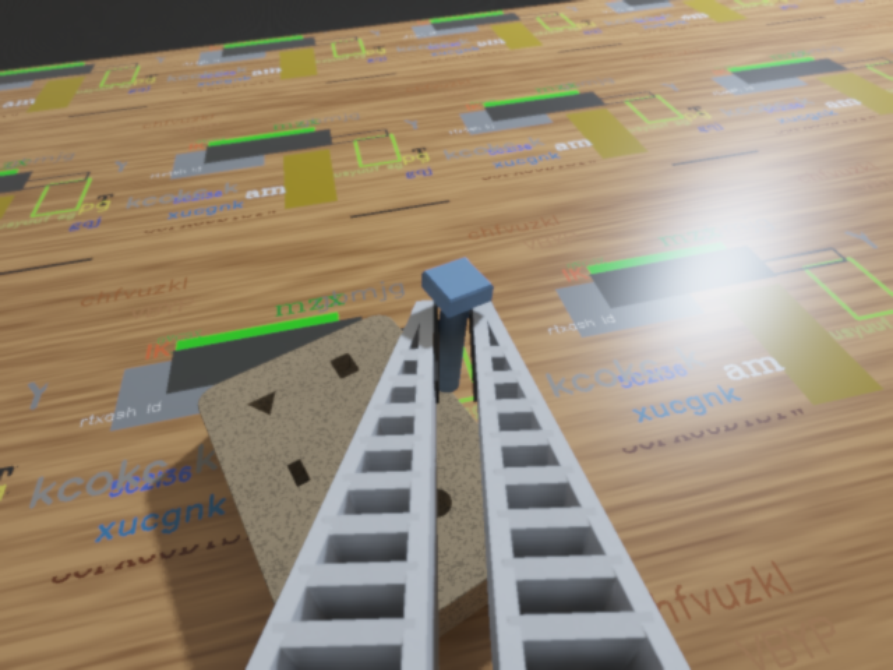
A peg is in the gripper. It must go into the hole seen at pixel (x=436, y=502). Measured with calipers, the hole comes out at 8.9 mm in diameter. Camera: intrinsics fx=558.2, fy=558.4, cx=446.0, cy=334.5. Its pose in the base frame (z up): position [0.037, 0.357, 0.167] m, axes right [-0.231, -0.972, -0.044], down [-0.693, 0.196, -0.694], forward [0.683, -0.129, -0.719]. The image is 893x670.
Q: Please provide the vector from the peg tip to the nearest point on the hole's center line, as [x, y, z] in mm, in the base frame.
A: [-15.0, 8.0, 0.0]
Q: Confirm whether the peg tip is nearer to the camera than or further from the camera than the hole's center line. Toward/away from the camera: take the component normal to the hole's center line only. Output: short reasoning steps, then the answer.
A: Tip at x=446, y=385, hole at x=436, y=502
Gap along the axis ≈ 32.9 mm
Pushed straight in, it lands at x=451, y=452
Its miss has a component of 48.5 px further from the camera
Scale that way ≈ 3.02 px/mm
Offset = 48.5 / 3.02 = 16.1 mm
Answer: Further
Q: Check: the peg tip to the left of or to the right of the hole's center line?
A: Right
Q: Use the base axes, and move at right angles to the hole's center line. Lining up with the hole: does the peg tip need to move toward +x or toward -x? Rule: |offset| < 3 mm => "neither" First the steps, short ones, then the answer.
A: Move to the right ≈ -5.7 mm, along [-0.15, -0.99, 0.00]
Move further from the camera ≈ -16.1 mm, along [0.99, -0.15, 0.00]
x: -5.7 × -0.15 + -16.1 × 0.99 = -15.1 mm
Answer: -x
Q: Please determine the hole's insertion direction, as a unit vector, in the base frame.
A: [0.00, 0.00, -1.00]
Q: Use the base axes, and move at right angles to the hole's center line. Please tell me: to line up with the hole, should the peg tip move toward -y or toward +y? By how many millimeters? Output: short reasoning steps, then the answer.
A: Move to the right ≈ -5.7 mm, along [-0.15, -0.99, 0.00]
Move further from the camera ≈ -16.1 mm, along [0.99, -0.15, 0.00]
y: -5.7 × -0.99 + -16.1 × -0.15 = 8.1 mm
Answer: +y, 8.1 mm
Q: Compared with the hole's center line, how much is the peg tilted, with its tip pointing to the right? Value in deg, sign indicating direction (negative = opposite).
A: -6
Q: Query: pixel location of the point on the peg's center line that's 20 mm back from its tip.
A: x=452, y=332
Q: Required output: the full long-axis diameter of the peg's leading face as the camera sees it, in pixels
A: 19 px
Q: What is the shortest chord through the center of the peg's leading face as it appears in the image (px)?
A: 15 px
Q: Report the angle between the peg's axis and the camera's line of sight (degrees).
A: 39°
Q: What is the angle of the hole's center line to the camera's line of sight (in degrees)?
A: 27°
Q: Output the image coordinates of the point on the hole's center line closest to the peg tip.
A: x=428, y=438
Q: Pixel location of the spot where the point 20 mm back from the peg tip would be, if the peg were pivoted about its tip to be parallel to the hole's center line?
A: x=442, y=332
